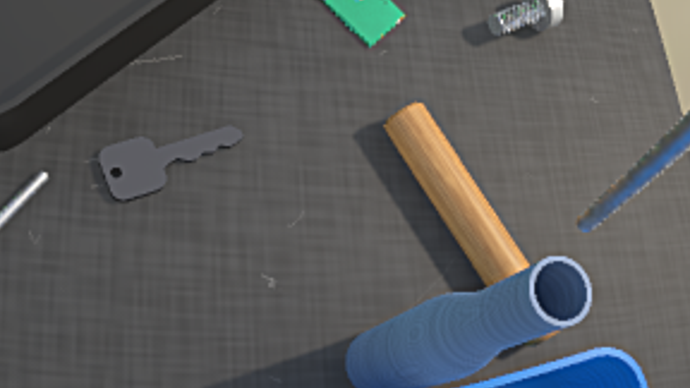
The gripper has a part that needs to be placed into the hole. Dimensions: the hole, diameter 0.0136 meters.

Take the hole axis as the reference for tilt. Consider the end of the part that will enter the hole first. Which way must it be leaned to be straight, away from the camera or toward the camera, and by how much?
Toward the camera, 17.4°

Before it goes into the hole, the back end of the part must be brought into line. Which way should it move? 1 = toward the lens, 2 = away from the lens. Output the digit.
2

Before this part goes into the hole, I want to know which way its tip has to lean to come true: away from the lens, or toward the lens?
Toward the lens

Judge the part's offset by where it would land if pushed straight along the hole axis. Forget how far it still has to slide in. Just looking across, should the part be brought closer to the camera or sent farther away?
closer

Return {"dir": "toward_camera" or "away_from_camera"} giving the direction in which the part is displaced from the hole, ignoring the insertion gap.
{"dir": "away_from_camera"}

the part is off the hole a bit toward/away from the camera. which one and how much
away, 8 mm

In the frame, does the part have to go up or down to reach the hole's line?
It has to go down in the frame.

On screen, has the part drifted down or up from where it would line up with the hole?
Up

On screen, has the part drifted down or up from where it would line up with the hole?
Up
